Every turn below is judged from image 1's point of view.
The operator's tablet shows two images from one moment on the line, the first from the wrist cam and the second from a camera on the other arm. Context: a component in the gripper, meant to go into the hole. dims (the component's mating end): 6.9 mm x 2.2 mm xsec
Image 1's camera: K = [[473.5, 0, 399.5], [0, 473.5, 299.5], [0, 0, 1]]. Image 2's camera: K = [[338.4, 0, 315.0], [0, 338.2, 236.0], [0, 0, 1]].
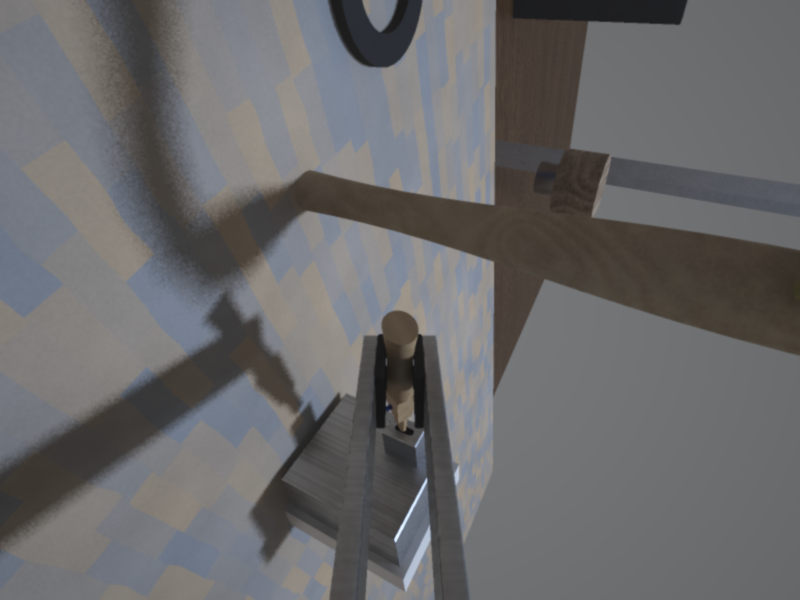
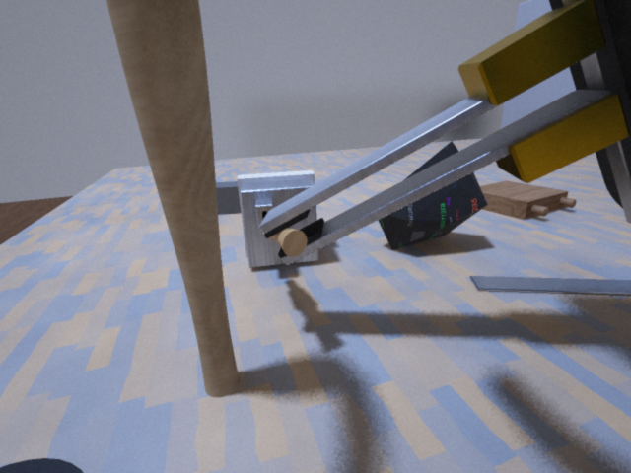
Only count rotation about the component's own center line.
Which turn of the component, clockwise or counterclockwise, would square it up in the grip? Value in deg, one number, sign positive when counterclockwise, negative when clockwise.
-29
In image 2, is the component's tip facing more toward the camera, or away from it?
Away
